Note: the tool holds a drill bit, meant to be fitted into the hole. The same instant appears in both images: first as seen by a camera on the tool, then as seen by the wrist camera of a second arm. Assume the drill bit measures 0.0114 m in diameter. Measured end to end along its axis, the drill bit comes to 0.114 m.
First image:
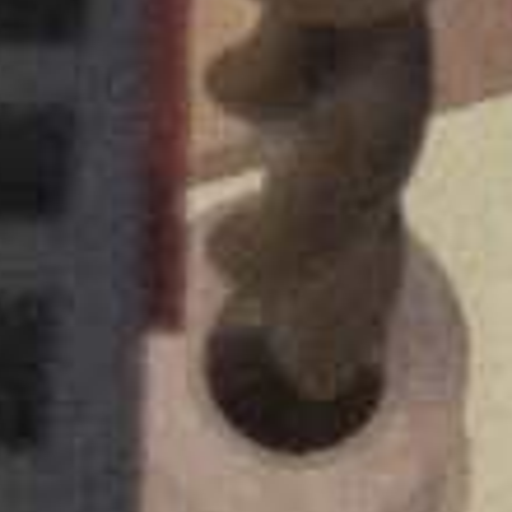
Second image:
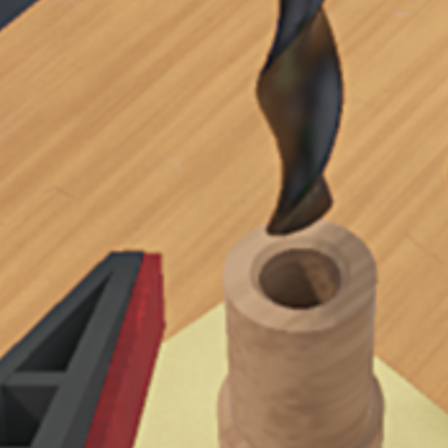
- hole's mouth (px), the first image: (297, 355)
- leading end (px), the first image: (301, 306)
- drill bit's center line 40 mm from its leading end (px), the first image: (318, 83)
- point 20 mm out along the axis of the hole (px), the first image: (304, 265)
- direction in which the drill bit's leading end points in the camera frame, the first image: [0.01, 0.49, 0.87]
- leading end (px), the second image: (299, 215)
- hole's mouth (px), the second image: (300, 272)
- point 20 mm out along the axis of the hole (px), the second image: (299, 170)
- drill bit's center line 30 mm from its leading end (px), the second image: (299, 45)
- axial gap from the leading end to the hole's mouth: 11.5 mm
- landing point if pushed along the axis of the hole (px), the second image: (300, 272)
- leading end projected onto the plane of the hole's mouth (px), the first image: (297, 355)
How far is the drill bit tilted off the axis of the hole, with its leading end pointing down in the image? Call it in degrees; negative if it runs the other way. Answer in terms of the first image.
0
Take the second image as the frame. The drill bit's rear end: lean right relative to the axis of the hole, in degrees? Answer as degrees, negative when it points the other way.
0
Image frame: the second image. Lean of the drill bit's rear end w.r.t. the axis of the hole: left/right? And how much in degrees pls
0 deg
